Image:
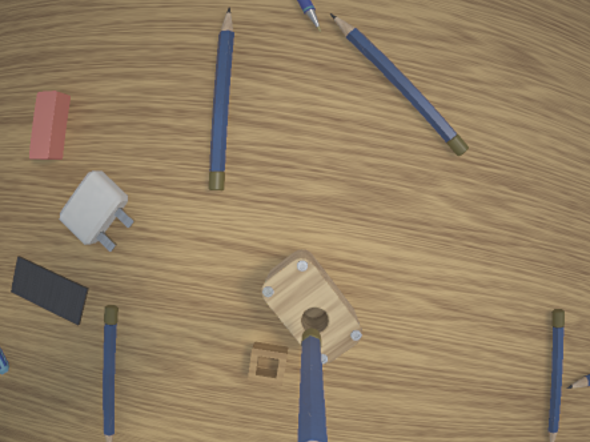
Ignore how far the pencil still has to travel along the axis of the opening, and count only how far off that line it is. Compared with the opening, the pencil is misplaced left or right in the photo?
Left
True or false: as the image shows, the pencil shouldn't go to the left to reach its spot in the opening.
True
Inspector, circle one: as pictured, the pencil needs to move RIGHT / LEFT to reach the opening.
Right
